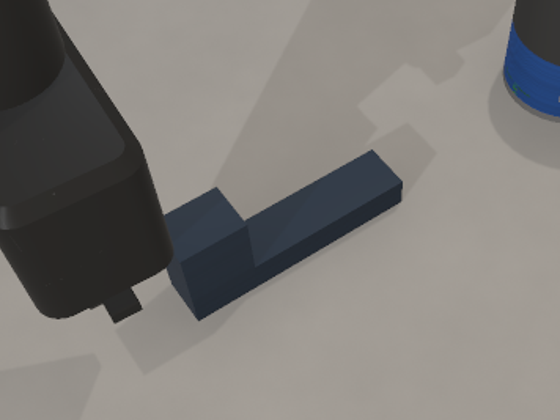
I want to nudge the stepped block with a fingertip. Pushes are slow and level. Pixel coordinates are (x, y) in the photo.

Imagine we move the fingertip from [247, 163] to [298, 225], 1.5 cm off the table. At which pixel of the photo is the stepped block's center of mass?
[260, 236]

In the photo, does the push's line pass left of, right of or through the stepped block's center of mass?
Right of it

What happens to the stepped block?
It slides, and turns clockwise by about 25° (seen from above).
